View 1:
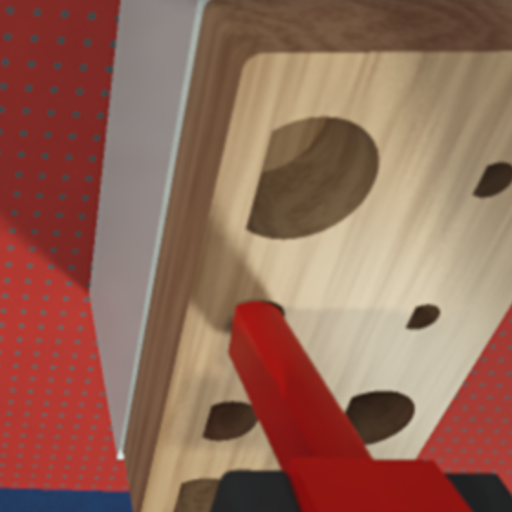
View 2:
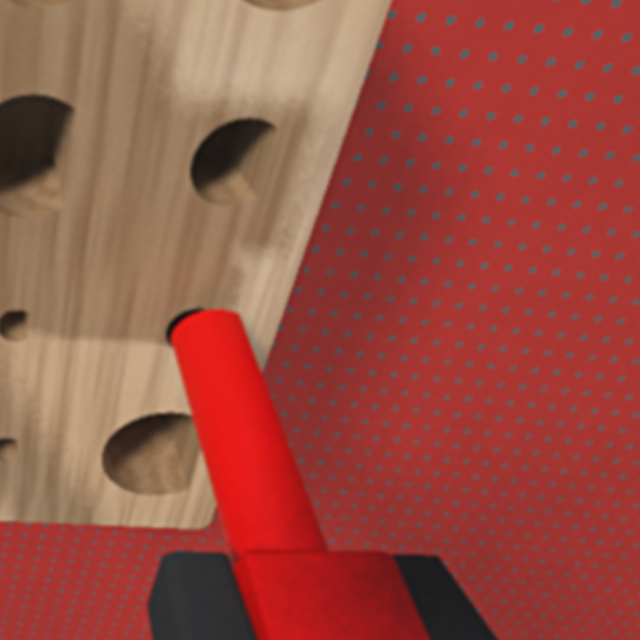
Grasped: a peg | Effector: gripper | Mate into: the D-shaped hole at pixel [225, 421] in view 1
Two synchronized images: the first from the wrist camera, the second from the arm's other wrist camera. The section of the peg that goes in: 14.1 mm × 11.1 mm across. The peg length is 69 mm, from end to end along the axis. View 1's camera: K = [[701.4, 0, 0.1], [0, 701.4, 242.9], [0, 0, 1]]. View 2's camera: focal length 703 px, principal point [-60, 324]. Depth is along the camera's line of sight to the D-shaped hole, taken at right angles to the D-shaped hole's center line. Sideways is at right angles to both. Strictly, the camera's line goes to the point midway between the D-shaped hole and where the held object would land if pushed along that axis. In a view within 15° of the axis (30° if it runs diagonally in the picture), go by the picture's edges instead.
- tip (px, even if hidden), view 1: [249, 328]
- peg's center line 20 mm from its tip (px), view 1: [282, 388]
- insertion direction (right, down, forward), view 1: [-0.02, -0.62, 0.78]
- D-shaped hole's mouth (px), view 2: [238, 163]
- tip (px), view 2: [208, 331]
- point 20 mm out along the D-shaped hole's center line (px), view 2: [279, 219]
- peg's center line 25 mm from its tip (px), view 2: [245, 444]
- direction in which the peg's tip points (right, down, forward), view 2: [0.01, -0.74, 0.67]
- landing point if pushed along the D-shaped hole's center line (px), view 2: [206, 327]
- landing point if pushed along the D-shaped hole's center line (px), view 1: [247, 323]
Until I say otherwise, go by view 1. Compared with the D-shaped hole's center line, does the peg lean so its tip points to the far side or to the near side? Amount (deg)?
far side, 12.2 degrees
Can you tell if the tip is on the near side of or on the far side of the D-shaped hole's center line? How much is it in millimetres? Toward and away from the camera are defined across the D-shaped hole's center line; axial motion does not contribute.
near side, 31.1 mm
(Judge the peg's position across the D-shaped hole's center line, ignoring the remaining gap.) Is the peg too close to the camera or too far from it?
Too close
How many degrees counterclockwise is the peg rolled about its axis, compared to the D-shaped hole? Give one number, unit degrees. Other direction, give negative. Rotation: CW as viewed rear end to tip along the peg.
0.0
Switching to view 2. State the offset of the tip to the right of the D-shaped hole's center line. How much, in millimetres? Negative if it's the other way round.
-17.6
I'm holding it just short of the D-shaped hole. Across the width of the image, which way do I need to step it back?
To the right.
